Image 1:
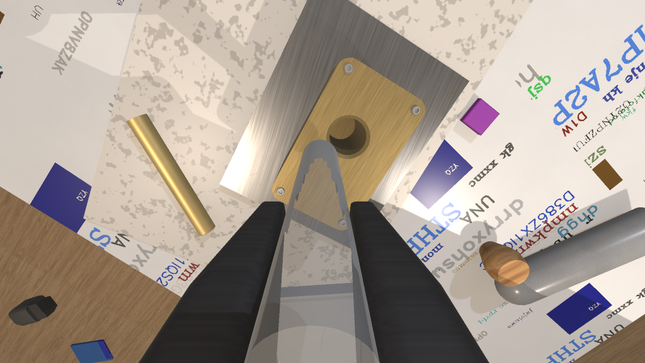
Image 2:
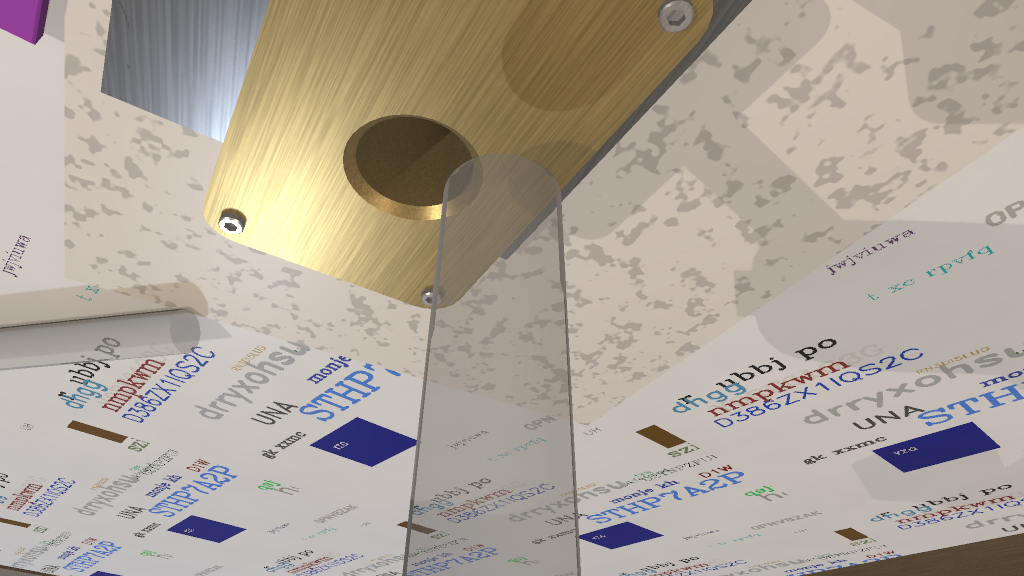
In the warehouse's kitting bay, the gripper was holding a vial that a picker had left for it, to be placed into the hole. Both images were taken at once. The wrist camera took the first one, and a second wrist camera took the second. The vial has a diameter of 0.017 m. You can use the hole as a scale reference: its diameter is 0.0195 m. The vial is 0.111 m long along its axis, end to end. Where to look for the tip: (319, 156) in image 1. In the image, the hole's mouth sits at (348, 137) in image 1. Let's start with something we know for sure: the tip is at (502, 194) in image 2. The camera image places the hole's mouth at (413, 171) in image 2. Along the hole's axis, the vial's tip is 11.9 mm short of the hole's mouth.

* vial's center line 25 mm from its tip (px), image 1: (319, 171)
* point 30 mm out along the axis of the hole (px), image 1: (355, 149)
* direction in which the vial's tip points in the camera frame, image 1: [0.00, -0.33, 0.94]
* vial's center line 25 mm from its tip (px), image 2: (498, 336)
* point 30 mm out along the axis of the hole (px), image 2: (387, 320)
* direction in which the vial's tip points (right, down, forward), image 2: [0.01, -0.78, 0.62]
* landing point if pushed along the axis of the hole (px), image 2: (505, 141)
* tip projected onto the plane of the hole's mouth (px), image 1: (319, 151)
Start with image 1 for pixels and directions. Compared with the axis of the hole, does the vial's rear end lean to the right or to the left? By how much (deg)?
1° left
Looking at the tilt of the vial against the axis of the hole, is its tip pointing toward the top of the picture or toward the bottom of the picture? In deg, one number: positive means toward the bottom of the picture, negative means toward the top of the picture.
-1
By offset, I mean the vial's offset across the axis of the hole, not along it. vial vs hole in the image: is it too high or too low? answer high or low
low
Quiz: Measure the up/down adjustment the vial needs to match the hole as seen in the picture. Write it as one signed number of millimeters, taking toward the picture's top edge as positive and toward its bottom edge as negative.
+7.2 mm
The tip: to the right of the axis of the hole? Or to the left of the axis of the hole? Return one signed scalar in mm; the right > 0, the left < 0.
-15.0
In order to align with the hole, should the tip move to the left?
no
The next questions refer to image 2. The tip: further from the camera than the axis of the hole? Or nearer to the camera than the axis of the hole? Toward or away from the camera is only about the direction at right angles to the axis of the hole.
nearer
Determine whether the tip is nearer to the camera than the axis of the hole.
yes
